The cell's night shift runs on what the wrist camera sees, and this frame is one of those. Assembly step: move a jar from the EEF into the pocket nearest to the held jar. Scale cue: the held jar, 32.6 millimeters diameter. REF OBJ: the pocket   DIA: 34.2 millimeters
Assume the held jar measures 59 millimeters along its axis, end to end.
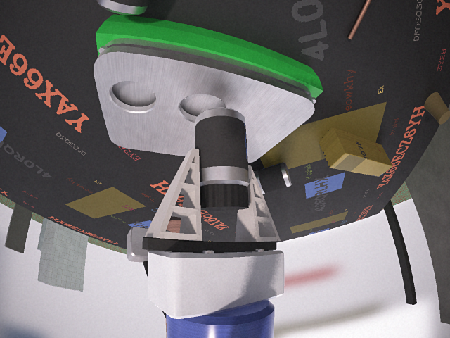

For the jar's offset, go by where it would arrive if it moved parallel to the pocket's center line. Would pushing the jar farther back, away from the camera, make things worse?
No
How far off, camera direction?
7.8 mm too close to the camera.
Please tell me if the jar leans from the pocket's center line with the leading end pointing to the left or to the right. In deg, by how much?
2° left
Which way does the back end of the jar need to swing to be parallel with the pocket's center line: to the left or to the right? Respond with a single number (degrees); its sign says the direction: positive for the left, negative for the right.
2
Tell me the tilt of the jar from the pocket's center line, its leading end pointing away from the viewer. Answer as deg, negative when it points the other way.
-6
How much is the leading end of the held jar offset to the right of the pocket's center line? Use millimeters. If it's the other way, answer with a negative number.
12.5
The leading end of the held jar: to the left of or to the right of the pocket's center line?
right
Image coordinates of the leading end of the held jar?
[220, 118]
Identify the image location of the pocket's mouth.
[202, 110]
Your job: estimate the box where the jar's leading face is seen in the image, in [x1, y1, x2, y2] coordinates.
[198, 107, 241, 128]
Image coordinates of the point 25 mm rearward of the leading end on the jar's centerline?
[221, 154]
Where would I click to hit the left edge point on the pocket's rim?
[179, 109]
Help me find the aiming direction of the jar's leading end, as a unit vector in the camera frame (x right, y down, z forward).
[-0.02, -0.97, 0.25]
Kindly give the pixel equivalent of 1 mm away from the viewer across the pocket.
0.8
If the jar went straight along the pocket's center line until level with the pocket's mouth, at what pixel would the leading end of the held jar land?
[220, 104]
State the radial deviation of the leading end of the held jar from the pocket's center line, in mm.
14.8
